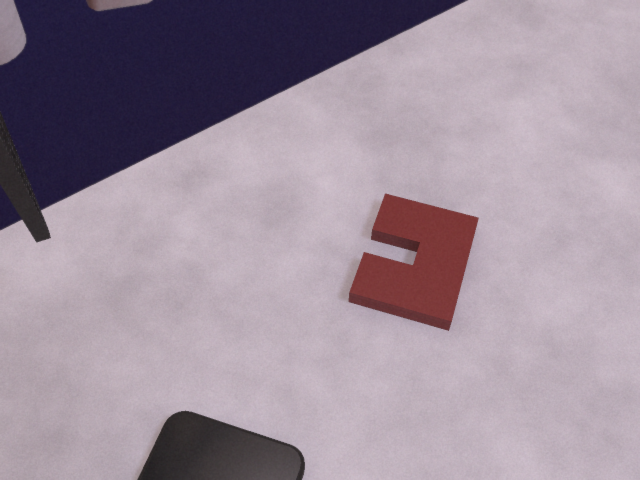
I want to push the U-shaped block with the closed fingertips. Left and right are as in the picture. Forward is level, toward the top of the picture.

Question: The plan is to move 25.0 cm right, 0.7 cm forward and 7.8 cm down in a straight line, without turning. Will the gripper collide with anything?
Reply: No
